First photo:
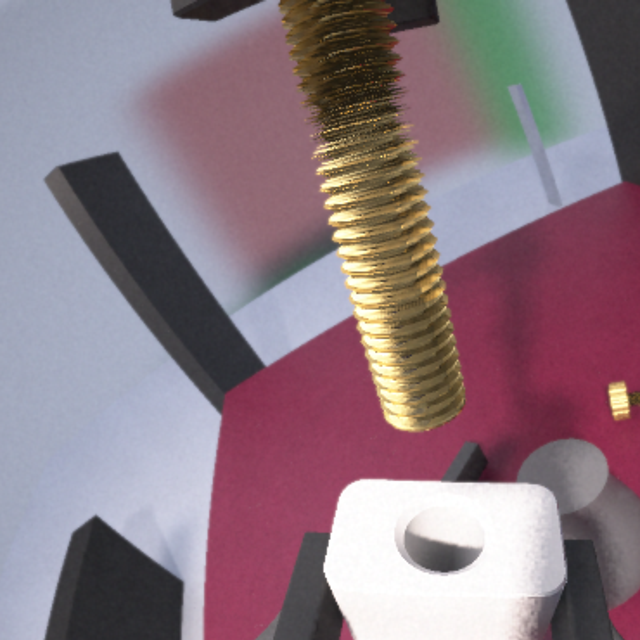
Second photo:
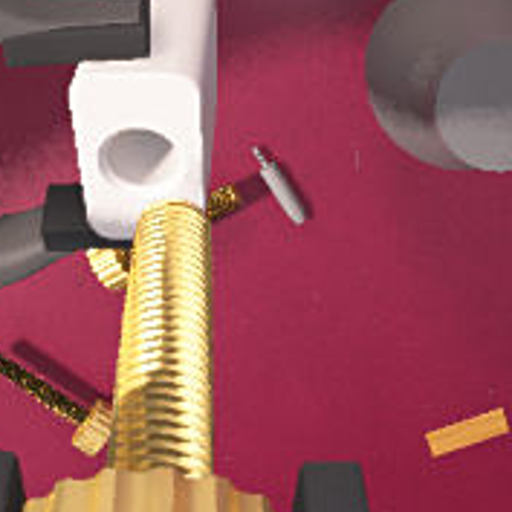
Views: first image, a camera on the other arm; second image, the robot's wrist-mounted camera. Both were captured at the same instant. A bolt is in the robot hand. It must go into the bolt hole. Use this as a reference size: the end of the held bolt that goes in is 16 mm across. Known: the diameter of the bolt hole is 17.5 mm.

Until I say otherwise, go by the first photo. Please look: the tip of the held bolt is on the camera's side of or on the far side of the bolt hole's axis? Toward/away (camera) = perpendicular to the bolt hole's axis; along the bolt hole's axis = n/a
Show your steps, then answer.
The first photo: tip at (425, 406), bolt hole at (444, 532)
The second photo: tip at (173, 228), bolt hole at (141, 163)
Let g be the gap along the axis, d the offset away from the first photo's camera, and s the offset to the right in the first photo
s ≈ -2.7 mm
In the first photo it looks 23.2 mm out along the axis: 0.58 g + 0.82 d + 0.02 s = 23.2
In the second photo it looks 11.8 mm out along the axis: 0.64 g - 0.24 d + 0.74 s = 11.8
Solving: g = 25.4 mm, d = 10.4 mm
So: Far side
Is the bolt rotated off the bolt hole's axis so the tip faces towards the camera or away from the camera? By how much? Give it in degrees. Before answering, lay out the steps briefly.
If it were straight, the bolt would be seen about 50° from end-on
It's seen about 55° from end-on
Its tail end leans 55 - 50 = 5° away from the camera, so its tip points towards the camera
So: Towards, 5 deg
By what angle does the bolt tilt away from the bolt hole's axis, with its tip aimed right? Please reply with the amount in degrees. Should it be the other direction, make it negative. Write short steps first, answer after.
Tip at (425, 406)
50 mm back along its center line: (361, 131)
If it were straight, that would be at (418, 125)
The difference has a component of 59.2 px left
At about 7.13 px/mm, that's 59.2 / 7.13 = 8.3 mm
Its tail end leans asin(8.3 / 50) = 10° that way, so its tip points right
So: 10
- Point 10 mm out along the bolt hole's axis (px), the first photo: (443, 502)
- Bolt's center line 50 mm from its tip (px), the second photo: (163, 403)
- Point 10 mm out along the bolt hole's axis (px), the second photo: (135, 191)
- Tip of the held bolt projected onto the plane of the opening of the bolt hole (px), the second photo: (184, 151)
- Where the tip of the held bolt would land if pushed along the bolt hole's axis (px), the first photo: (430, 494)
